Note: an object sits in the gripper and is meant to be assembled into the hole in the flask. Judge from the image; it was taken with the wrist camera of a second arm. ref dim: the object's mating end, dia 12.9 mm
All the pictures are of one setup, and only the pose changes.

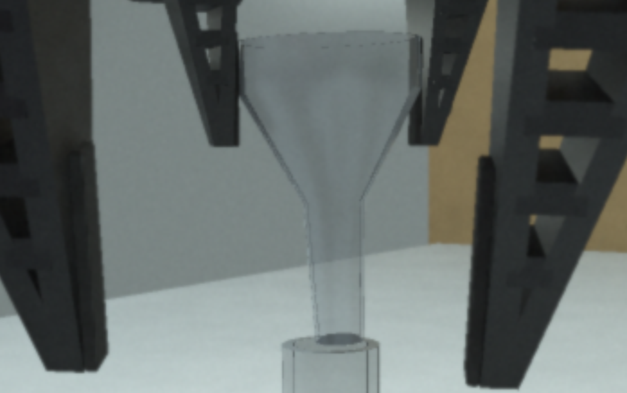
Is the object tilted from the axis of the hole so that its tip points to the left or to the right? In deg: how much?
2° right
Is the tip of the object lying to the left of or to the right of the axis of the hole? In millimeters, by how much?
2 mm right
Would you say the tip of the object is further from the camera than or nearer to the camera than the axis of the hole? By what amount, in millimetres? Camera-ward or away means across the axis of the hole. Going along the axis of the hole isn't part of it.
5 mm nearer
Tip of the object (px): x=339, y=340
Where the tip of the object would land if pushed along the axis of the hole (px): x=339, y=348
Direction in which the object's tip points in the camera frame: [0.04, 0.98, 0.17]

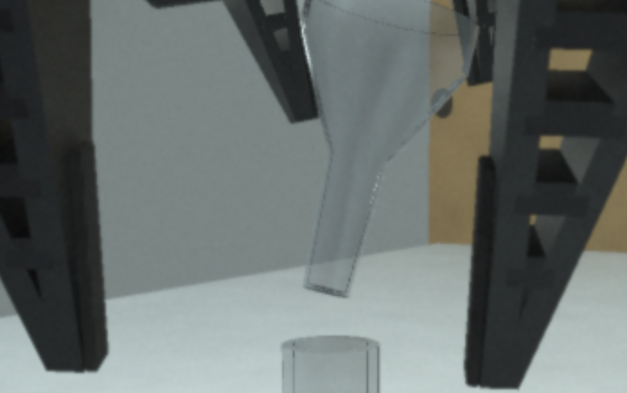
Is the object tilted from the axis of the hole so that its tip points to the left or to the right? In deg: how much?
14° left
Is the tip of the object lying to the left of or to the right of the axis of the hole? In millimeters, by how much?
1 mm left
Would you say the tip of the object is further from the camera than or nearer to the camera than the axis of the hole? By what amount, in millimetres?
3 mm further
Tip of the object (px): x=325, y=292
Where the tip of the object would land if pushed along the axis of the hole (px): x=326, y=341
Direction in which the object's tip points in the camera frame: [-0.24, 0.97, 0.08]

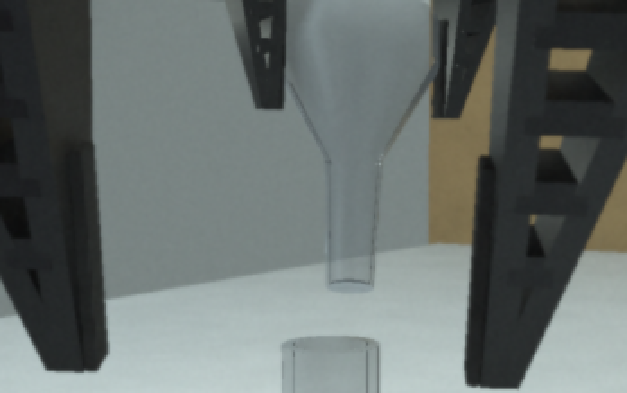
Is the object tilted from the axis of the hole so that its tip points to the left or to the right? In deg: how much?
2° left
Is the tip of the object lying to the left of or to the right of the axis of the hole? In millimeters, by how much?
4 mm right
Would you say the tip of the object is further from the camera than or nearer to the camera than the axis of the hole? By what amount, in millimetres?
2 mm further
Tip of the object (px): x=349, y=287
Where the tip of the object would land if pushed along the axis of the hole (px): x=350, y=342
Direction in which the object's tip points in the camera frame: [-0.03, 0.98, -0.22]

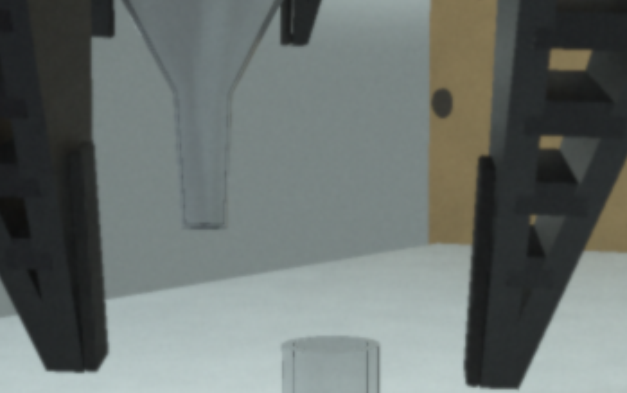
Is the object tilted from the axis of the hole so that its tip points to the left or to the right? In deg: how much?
1° left
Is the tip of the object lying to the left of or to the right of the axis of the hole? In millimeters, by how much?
27 mm left
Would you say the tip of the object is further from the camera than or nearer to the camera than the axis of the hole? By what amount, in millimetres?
14 mm further
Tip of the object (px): x=204, y=227
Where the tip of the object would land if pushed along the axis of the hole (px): x=207, y=335
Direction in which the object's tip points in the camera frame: [-0.01, 0.99, 0.15]

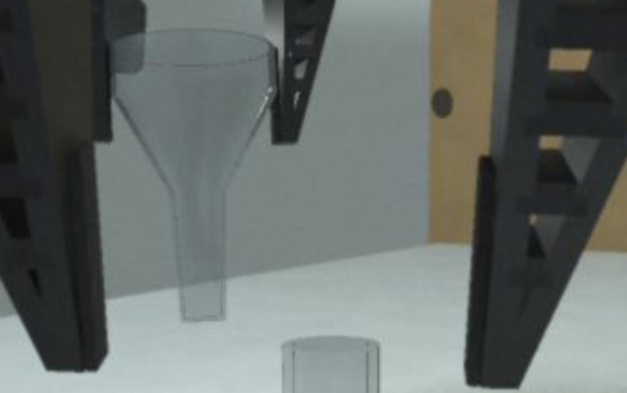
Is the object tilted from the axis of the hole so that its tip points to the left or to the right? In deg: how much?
1° right
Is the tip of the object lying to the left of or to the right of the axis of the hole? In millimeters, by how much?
28 mm left
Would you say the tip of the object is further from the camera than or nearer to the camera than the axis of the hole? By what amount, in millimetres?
17 mm further
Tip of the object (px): x=203, y=320
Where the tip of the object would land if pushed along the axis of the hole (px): x=204, y=333
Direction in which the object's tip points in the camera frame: [0.04, 1.00, 0.02]

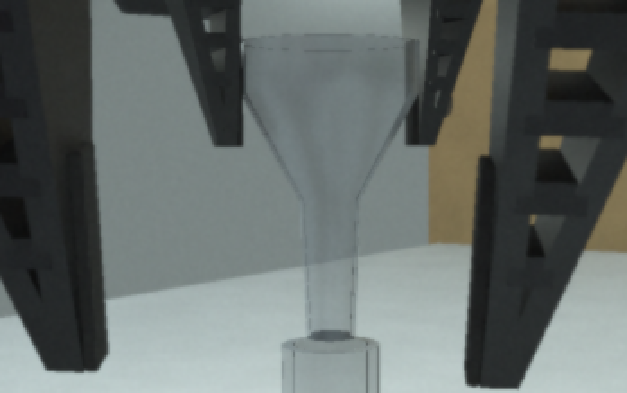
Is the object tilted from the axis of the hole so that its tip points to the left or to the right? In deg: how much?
0°
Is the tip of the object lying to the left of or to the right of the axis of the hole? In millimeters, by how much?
0 mm
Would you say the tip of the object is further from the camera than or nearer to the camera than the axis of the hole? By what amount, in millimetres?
0 mm
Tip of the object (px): x=330, y=337
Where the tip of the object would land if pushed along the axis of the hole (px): x=330, y=344
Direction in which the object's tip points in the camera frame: [0.00, 0.99, 0.15]

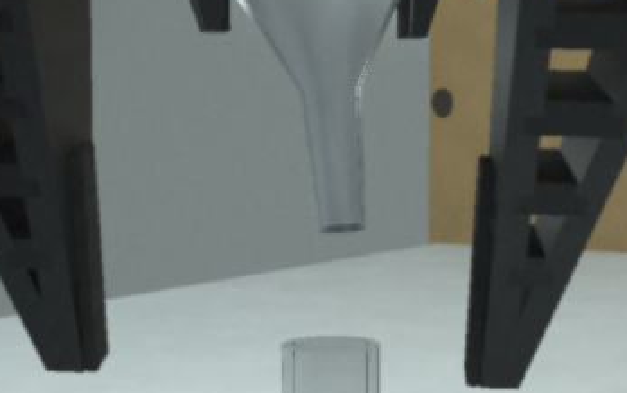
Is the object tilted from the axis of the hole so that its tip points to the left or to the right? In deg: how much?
5° right
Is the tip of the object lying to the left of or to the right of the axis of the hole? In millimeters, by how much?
3 mm right
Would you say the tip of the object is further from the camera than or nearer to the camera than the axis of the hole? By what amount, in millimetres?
1 mm further
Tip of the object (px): x=342, y=230
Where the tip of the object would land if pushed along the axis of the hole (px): x=342, y=343
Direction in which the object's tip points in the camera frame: [0.08, 0.98, 0.19]

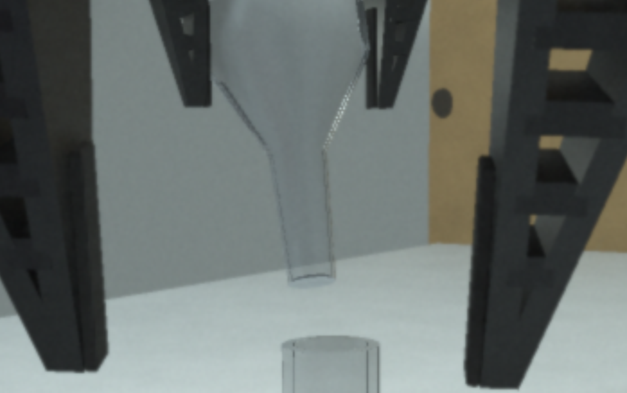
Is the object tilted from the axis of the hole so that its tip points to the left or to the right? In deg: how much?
6° right
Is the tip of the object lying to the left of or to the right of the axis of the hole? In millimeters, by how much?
4 mm left
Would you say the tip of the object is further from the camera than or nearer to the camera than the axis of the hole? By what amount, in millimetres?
1 mm further
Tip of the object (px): x=312, y=282
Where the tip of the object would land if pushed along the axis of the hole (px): x=312, y=343
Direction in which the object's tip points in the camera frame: [0.12, 0.97, -0.19]
